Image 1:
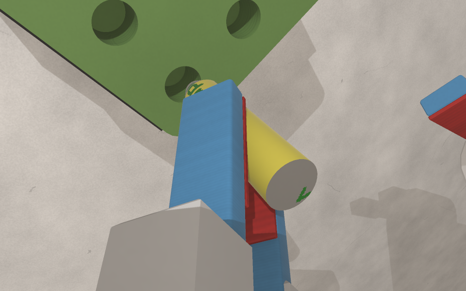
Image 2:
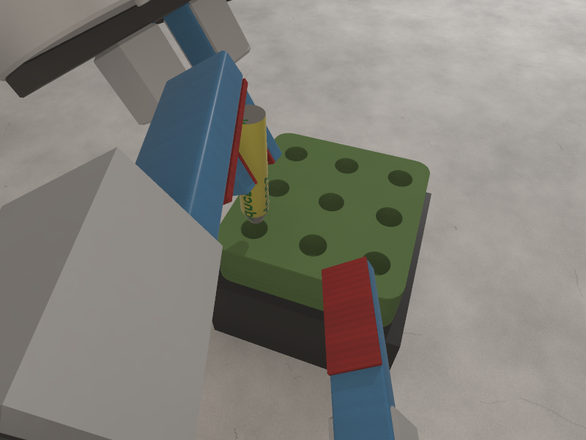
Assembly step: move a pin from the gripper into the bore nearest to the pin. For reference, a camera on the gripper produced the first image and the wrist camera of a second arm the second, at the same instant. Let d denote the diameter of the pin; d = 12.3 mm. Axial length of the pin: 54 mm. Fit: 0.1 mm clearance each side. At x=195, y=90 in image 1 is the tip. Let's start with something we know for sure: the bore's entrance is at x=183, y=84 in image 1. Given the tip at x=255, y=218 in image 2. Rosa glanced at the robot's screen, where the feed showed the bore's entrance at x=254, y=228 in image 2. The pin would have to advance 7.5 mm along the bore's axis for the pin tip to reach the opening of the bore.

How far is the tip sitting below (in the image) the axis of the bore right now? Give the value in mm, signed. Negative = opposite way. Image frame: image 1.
-0.8
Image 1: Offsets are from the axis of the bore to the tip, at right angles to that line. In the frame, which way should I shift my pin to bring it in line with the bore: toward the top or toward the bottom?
bottom
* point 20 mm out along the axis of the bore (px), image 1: x=207, y=110
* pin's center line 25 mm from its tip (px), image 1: x=230, y=124
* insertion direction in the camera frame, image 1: [-0.45, -0.48, 0.75]
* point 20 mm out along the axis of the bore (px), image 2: x=251, y=197
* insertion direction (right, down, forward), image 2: [0.00, 0.66, 0.75]
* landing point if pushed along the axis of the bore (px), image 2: x=256, y=229
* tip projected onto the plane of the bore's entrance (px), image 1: x=186, y=81
